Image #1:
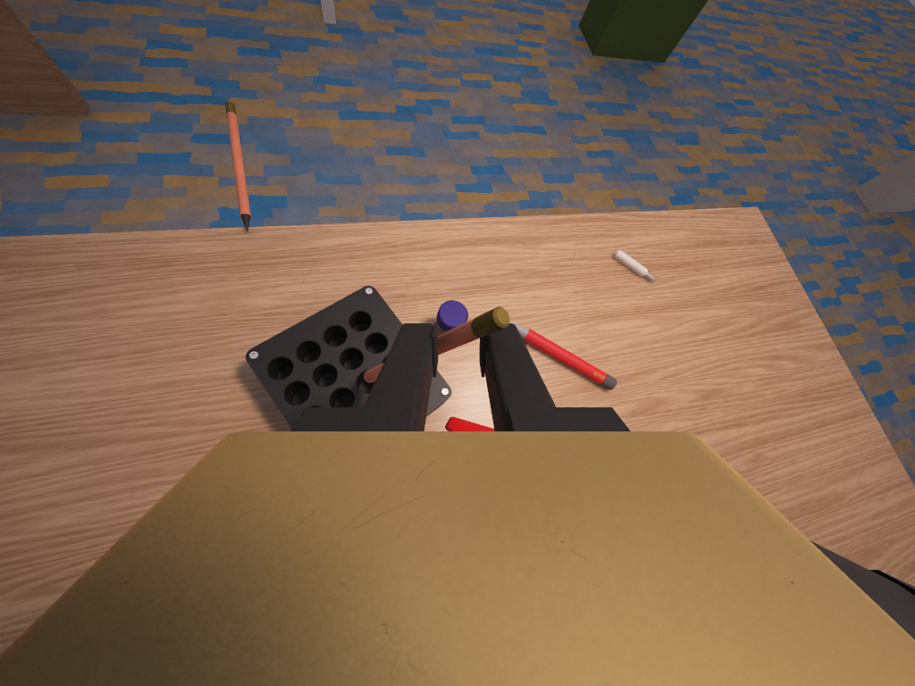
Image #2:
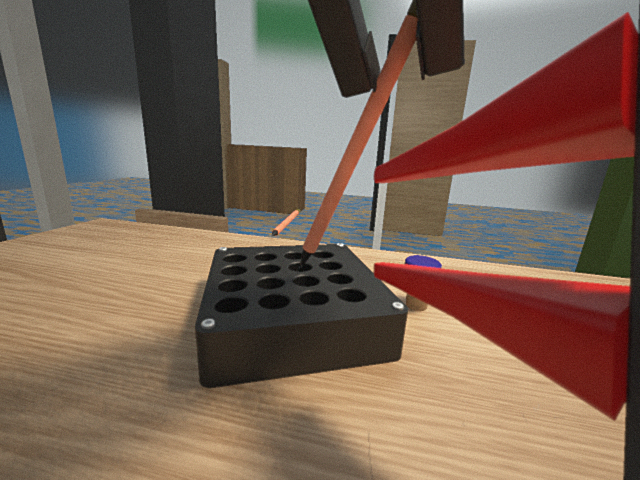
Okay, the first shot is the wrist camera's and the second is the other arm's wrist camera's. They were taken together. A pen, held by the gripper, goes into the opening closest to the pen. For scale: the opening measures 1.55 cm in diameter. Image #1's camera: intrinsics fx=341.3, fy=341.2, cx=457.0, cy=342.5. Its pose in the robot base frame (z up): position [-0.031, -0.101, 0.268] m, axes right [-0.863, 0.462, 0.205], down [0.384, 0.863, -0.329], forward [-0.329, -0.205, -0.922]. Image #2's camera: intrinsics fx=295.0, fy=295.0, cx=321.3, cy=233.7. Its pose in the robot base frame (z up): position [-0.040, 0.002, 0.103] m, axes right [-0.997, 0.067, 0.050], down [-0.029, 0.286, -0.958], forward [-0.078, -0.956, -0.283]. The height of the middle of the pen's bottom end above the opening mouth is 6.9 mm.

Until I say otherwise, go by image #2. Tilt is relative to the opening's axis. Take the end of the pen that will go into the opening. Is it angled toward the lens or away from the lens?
Away from the lens

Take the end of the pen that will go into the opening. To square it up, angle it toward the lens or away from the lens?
Toward the lens

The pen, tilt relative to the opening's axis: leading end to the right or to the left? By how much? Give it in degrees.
Left, 19°

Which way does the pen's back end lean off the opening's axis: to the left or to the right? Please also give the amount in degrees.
Right, 19°

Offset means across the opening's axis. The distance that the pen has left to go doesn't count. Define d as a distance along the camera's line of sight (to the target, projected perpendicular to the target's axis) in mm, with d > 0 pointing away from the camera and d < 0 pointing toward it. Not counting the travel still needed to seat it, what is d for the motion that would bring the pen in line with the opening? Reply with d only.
-1.1

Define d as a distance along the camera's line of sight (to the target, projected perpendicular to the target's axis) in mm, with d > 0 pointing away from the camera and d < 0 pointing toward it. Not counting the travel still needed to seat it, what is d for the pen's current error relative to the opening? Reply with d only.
1.1

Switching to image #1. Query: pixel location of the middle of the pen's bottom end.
(361, 380)

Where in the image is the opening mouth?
(368, 381)

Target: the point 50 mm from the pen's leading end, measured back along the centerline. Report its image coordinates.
(392, 366)

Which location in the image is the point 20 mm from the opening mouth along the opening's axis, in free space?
(367, 374)

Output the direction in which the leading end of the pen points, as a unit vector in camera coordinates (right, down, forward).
[-0.57, 0.24, 0.79]

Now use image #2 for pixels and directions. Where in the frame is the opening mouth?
(306, 280)

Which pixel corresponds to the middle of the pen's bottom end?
(300, 268)

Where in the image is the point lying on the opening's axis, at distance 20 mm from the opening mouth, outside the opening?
(307, 247)

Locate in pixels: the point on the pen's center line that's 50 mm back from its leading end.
(334, 193)

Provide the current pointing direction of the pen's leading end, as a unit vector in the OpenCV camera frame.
[-0.38, 0.81, 0.44]

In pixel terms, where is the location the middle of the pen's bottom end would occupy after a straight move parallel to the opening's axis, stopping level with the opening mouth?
(299, 279)

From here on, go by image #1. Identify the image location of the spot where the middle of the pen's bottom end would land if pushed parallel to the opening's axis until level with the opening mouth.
(362, 382)
